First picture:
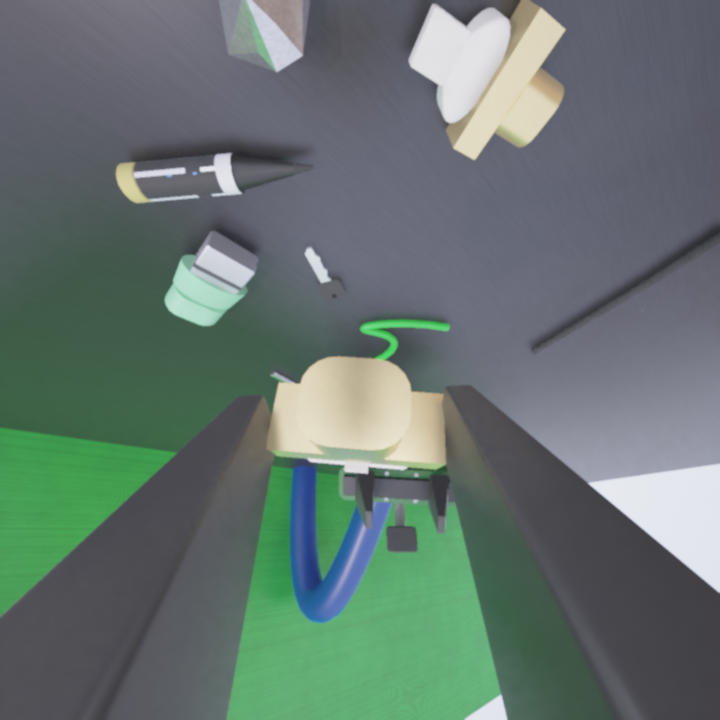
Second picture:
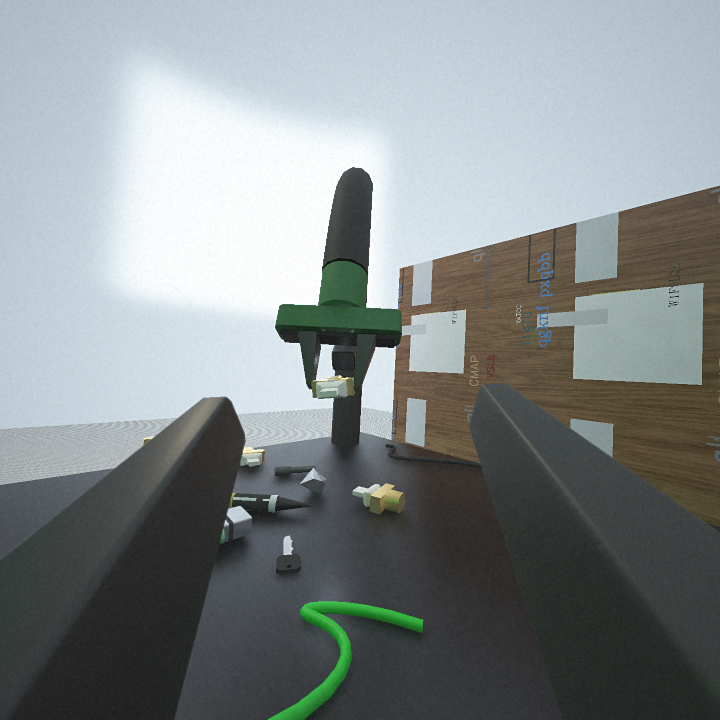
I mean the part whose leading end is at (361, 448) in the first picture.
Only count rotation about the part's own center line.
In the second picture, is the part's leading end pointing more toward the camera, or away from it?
Toward
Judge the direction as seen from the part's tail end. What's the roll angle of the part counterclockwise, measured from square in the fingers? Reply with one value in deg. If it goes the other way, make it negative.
-7
